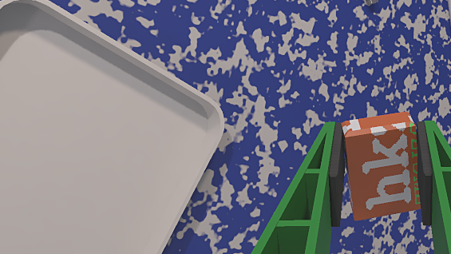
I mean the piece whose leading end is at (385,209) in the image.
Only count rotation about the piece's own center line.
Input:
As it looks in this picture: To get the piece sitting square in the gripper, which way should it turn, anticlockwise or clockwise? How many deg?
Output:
Clockwise, 10°
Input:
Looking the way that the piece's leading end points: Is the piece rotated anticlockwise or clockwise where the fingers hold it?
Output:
Anticlockwise
